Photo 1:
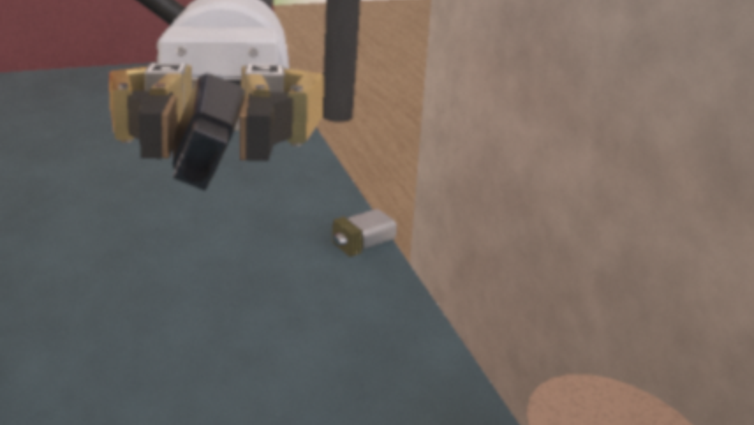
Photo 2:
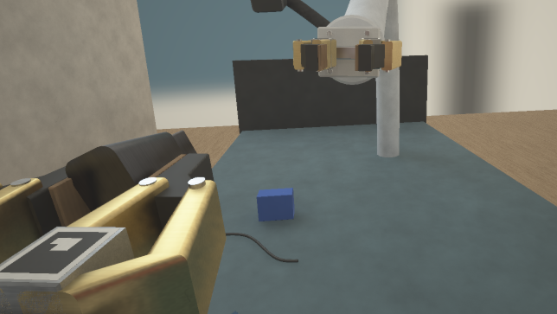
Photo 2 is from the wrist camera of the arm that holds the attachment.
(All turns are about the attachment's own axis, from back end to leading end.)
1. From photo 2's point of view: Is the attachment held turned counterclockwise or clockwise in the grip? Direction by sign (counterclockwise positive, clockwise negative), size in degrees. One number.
23
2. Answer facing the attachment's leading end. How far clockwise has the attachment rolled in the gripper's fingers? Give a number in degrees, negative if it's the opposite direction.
23
